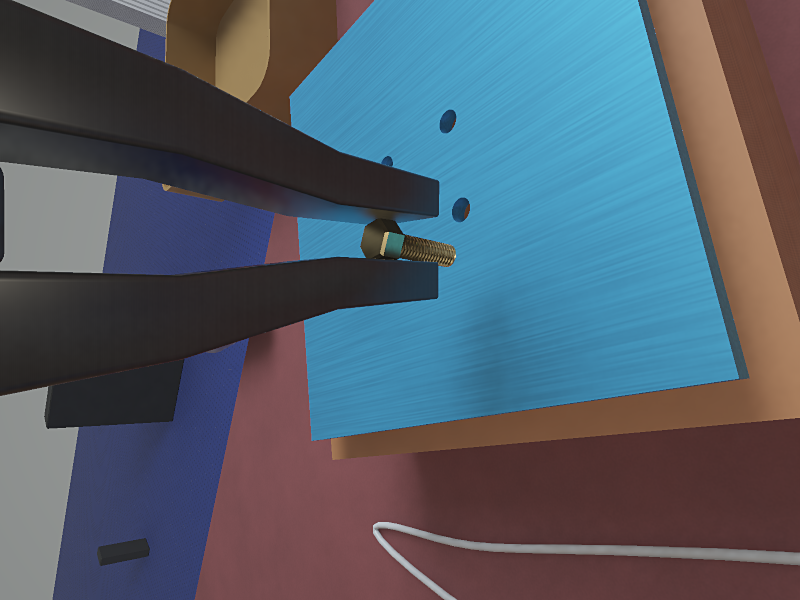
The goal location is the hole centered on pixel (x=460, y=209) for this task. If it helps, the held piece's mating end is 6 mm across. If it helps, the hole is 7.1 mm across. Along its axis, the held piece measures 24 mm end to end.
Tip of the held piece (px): (448, 256)
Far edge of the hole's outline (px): (452, 208)
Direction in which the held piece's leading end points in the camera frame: [0.77, 0.10, 0.63]
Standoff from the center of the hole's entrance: 1.16 cm
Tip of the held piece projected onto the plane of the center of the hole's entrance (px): (479, 261)

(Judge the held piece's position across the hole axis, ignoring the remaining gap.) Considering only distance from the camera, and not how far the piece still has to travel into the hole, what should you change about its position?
Move it farther from the camera

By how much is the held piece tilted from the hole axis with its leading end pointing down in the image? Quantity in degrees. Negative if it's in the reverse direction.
1.0

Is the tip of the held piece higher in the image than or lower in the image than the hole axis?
Lower

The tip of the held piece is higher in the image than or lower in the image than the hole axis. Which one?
Lower
